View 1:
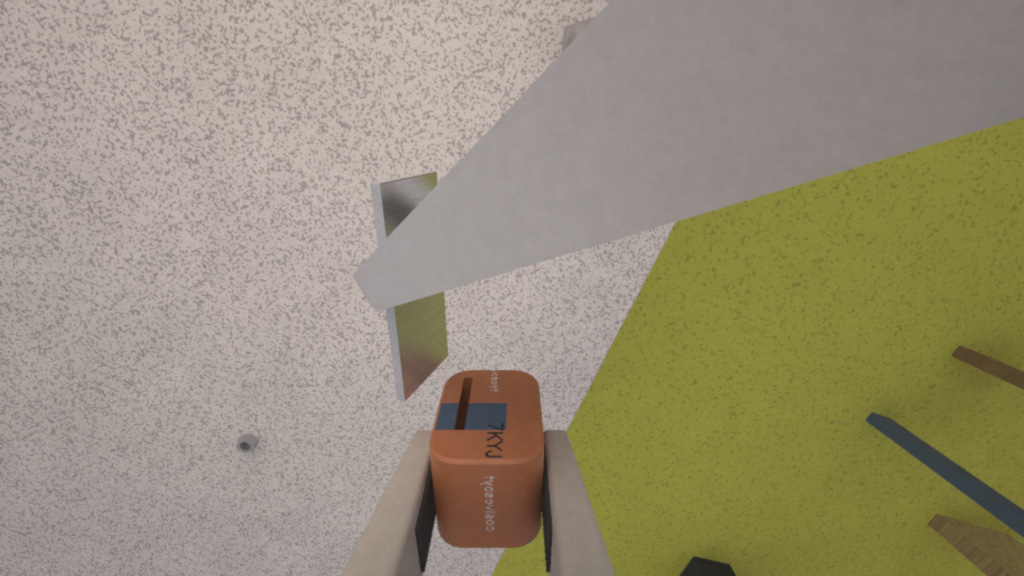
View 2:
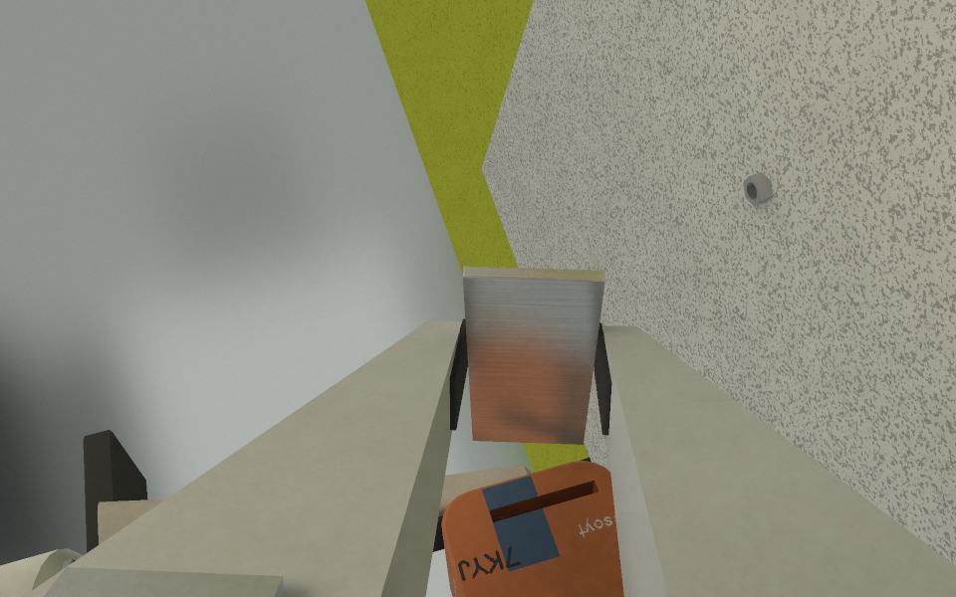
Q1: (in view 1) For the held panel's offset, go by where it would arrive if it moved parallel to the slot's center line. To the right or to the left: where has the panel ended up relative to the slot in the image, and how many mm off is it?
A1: To the left, 9.4 mm

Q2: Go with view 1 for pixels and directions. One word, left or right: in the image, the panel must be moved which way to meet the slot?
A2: right

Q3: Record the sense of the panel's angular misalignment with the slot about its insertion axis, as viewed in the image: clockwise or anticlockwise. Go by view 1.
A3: clockwise

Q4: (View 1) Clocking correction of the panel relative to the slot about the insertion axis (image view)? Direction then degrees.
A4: CCW 20 deg
